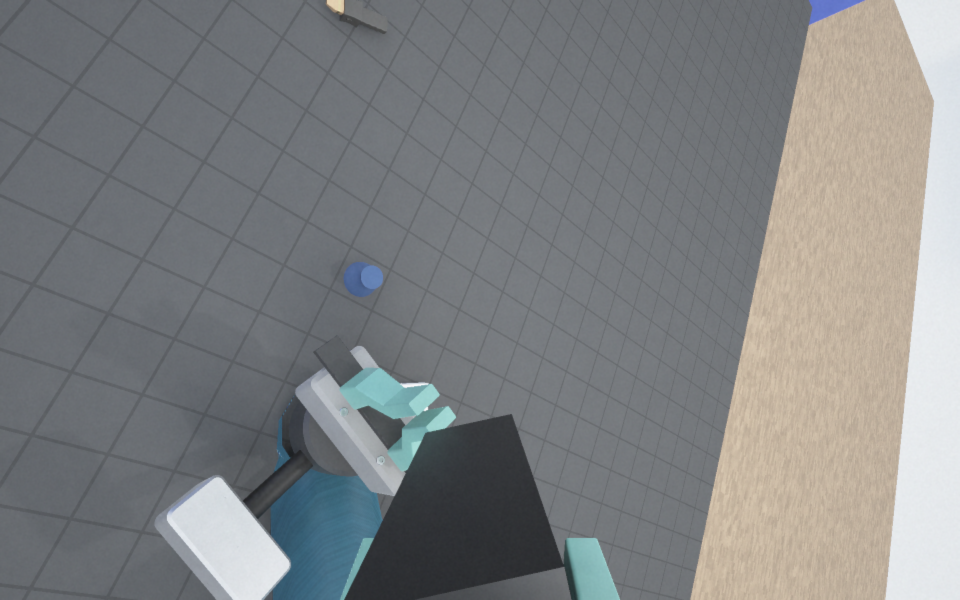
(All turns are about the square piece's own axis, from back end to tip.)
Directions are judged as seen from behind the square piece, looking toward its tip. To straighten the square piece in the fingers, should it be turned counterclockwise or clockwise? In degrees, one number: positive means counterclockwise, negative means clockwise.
-12

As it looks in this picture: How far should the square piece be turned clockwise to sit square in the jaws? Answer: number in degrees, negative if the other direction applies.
12
